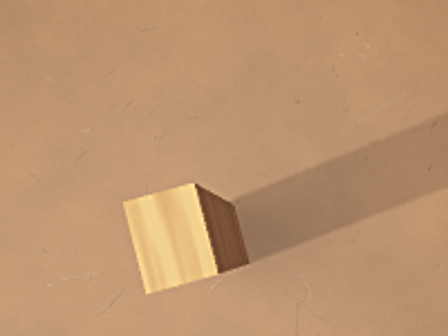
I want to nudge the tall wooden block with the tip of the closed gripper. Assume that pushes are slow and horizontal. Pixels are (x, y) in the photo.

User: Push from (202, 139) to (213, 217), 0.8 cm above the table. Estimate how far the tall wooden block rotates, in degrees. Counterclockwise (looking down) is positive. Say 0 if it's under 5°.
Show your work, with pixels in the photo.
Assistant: In the photo, it goes mostly down.
The center of mass is at (200, 239). Projected to the push's height, it's at (216, 240).
The push's line passes through the center of mass.
Pushing down, through the center of mass, slides it with almost no turn.
Answer: 0
